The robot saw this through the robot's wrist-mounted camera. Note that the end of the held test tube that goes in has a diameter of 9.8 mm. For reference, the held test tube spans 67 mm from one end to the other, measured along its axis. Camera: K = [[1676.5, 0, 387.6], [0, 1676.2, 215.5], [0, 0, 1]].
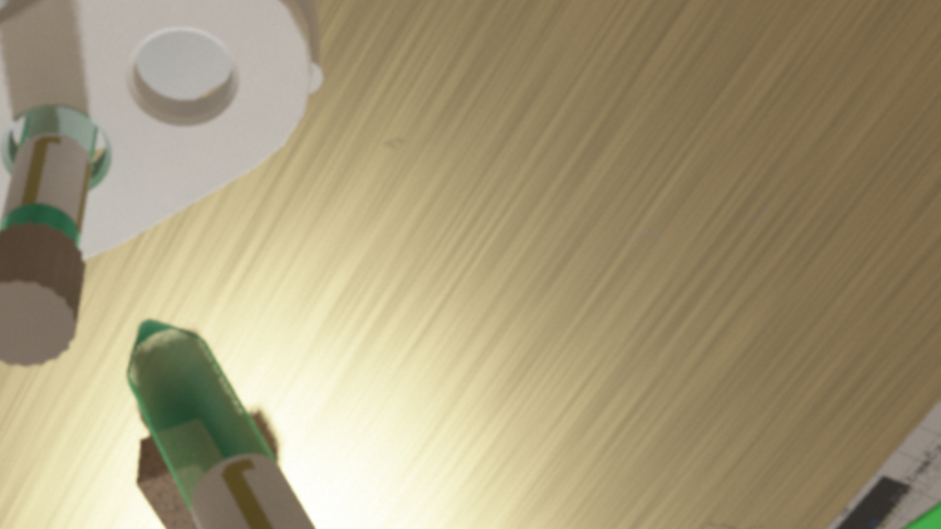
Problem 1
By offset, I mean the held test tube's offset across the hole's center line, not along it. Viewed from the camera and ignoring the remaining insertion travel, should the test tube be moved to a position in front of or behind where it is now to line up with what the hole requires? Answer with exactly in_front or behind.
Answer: in_front
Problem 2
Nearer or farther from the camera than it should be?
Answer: farther
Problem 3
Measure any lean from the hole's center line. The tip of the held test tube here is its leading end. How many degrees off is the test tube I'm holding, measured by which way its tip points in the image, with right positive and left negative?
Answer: -18°
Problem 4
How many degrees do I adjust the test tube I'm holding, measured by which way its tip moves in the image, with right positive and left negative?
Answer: 18°
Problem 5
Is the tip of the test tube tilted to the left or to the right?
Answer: The tip is tilted to the left.
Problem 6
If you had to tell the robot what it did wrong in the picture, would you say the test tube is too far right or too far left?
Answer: I'd say it's too far left.
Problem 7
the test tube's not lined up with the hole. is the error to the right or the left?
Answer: to the left
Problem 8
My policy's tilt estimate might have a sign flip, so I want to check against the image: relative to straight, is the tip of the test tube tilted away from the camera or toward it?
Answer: The tip is tilted away from the camera.
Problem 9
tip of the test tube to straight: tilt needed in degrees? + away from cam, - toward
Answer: -7°
